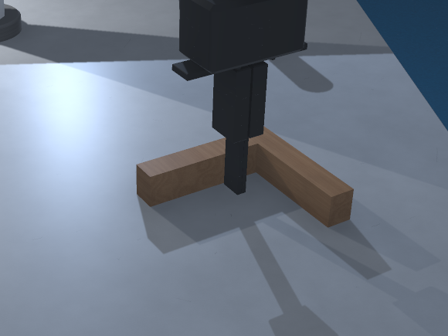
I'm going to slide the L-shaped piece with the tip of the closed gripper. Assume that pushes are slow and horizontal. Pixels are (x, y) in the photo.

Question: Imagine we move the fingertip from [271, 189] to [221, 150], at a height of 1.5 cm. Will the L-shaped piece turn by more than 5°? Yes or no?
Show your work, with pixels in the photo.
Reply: In the photo, it goes mostly left.
The center of mass is at [248, 171].
The push's line passes through the center of mass.
Pushing left, through the center of mass, slides it with almost no turn.
Answer: No
